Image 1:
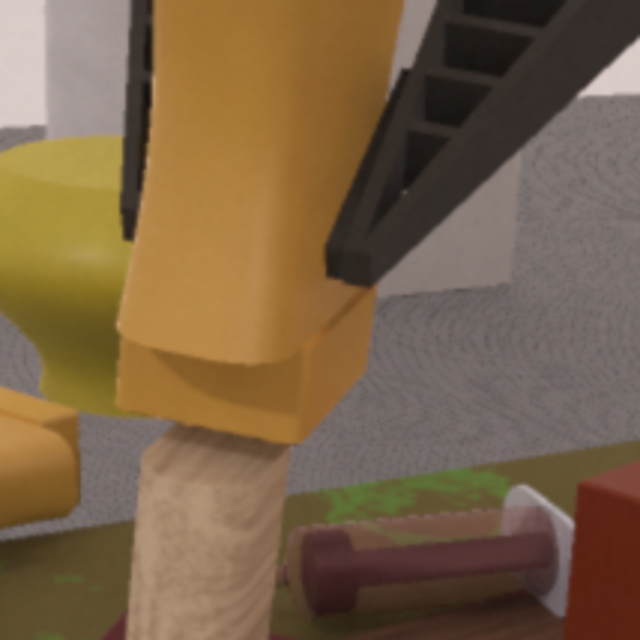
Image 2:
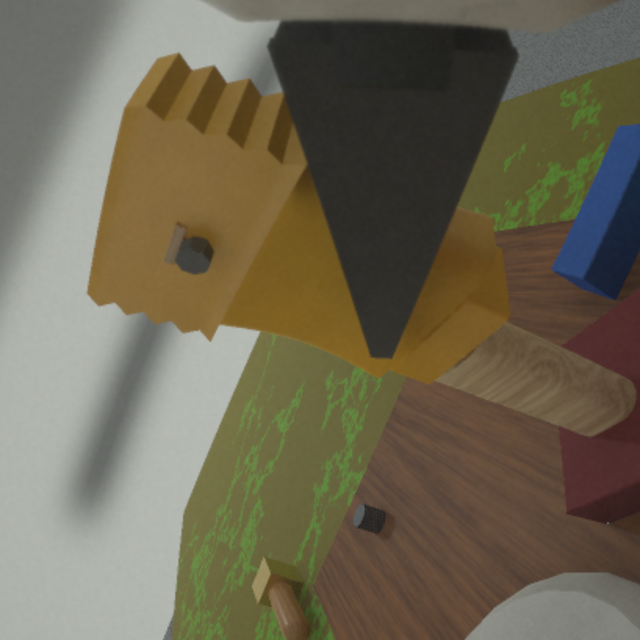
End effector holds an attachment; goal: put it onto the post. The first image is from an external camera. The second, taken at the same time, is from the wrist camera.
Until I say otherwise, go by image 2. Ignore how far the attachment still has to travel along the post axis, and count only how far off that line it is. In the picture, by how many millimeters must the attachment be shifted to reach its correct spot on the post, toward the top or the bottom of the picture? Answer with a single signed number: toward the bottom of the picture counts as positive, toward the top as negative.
+7 mm
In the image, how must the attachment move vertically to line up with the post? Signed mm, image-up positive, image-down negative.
-7 mm
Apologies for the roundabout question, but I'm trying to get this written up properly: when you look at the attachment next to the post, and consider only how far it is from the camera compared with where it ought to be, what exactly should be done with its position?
Move it farther from the camera
